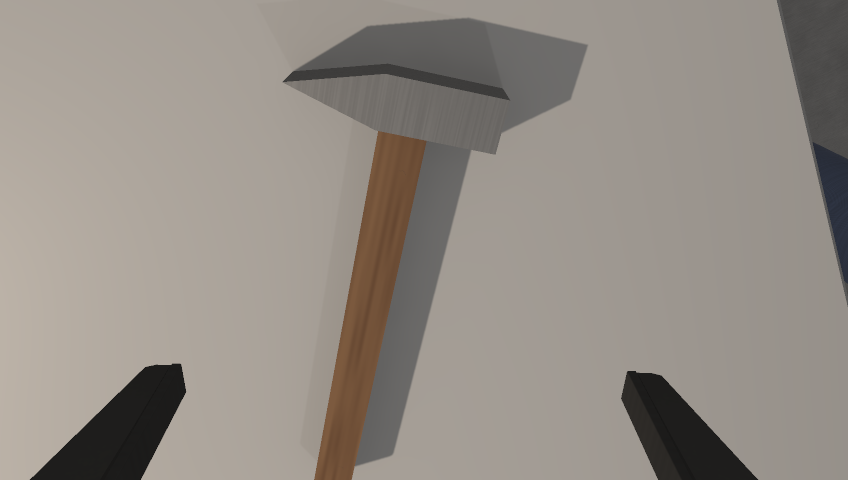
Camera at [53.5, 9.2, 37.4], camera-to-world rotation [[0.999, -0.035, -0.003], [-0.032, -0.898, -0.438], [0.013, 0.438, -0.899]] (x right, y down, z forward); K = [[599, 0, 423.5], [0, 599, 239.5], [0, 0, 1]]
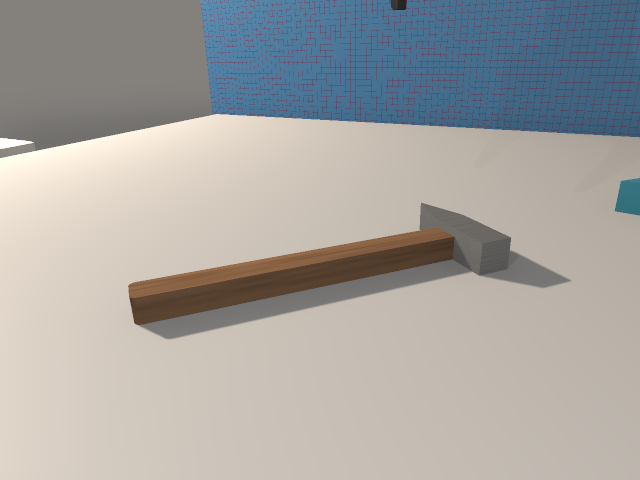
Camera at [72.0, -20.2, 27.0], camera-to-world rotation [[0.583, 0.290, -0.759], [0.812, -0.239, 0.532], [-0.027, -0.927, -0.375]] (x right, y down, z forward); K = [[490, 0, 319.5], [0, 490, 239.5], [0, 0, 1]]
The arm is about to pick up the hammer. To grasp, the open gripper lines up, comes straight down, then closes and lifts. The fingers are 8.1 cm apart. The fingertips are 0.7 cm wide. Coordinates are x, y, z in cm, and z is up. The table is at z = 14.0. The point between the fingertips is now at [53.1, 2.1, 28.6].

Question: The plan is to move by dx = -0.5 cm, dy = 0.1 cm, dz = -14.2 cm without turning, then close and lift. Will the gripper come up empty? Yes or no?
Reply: No

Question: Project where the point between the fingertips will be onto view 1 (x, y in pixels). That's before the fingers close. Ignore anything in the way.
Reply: [397, 148]
